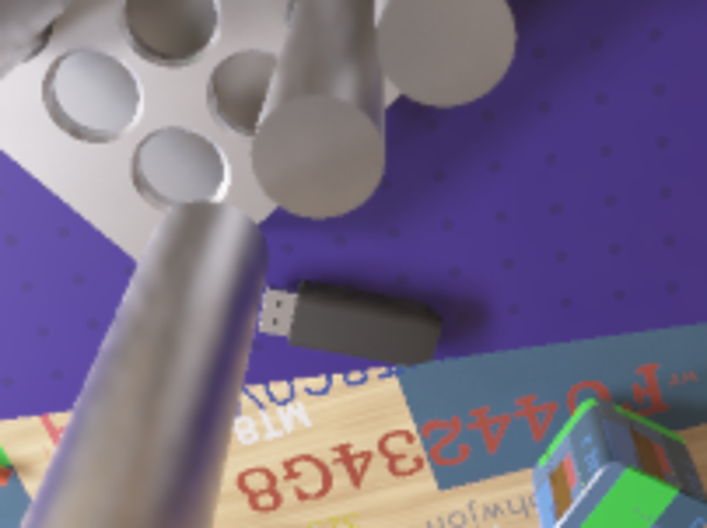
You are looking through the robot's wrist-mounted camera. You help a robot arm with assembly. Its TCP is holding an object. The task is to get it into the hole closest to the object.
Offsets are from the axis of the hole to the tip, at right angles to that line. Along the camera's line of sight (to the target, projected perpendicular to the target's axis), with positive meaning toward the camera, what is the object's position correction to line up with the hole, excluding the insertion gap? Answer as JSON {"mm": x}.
{"mm": 4}
